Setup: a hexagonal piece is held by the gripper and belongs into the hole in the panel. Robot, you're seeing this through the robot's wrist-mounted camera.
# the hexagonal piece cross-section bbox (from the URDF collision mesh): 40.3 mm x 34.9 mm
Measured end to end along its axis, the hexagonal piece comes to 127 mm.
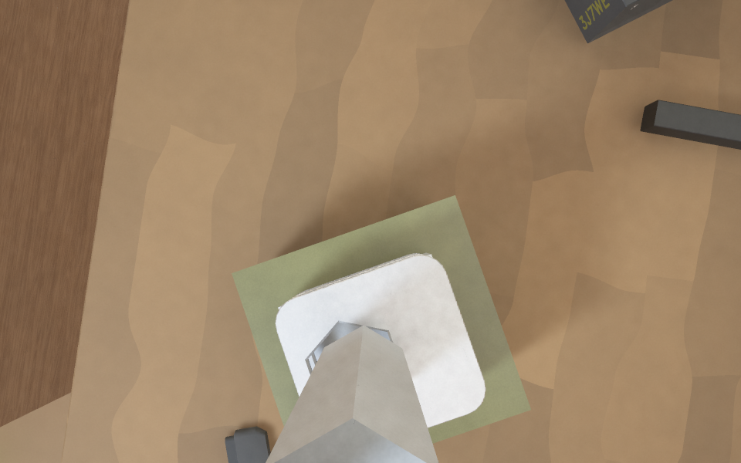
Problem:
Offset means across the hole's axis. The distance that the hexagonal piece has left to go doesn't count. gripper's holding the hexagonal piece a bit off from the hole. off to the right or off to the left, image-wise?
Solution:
to the right
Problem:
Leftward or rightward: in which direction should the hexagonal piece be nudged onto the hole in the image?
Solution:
Leftward
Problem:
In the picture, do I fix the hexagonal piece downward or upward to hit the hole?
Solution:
Fix it downward in the picture.
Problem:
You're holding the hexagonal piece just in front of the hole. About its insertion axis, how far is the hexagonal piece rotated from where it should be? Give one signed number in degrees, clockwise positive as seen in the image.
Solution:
+20°
